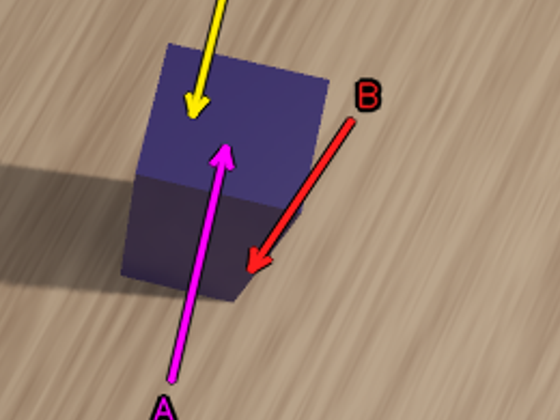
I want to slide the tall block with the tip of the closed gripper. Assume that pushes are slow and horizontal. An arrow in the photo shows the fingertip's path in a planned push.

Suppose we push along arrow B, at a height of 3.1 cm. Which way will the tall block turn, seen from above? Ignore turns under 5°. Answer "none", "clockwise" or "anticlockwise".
clockwise
